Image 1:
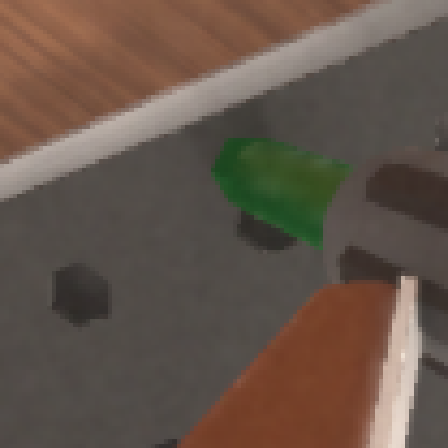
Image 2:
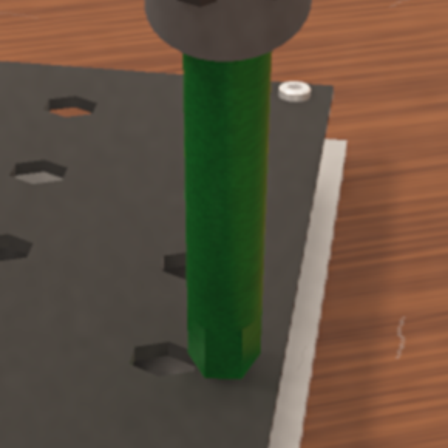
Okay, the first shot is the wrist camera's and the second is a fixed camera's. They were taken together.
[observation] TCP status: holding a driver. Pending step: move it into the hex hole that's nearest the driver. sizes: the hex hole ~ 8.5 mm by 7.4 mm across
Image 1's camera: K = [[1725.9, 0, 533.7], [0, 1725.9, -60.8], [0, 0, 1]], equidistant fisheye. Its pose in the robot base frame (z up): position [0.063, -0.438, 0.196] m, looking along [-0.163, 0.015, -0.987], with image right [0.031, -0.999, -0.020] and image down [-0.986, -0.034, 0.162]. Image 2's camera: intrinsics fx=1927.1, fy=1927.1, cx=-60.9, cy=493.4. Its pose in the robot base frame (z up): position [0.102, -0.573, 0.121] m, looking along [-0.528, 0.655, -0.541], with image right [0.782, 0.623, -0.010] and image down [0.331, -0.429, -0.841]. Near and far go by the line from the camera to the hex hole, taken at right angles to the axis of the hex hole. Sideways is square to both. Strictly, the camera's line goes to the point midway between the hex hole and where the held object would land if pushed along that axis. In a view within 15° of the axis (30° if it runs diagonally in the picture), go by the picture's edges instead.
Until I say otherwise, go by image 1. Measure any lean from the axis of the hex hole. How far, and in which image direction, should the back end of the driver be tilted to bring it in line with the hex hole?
16° to the left
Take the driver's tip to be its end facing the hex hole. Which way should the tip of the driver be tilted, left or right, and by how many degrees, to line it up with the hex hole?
Right, 16 degrees
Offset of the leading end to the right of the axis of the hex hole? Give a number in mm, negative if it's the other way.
-5
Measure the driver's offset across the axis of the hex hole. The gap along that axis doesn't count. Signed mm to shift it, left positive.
-5 mm
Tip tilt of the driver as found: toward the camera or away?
As found, the tip is tilted 22° away from the camera.
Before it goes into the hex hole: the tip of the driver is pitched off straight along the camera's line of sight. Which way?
Away from the lens
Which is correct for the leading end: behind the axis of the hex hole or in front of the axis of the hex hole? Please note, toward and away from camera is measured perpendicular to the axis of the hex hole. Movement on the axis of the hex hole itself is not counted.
In front
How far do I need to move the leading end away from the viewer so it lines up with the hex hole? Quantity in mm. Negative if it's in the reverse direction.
5
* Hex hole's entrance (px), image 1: (268, 221)
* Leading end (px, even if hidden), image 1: (245, 169)
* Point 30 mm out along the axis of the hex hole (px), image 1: (215, 320)
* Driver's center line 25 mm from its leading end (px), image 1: (307, 195)
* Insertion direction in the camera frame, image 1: [0.02, -0.16, 0.99]
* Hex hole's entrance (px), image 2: (164, 358)
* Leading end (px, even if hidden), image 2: (224, 355)
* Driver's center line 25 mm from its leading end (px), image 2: (225, 214)
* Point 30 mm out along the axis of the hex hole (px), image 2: (179, 109)
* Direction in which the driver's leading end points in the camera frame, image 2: [0.12, 0.51, 0.85]
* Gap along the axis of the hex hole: 2 mm
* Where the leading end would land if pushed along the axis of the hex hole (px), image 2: (223, 367)
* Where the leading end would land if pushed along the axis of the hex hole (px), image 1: (247, 164)
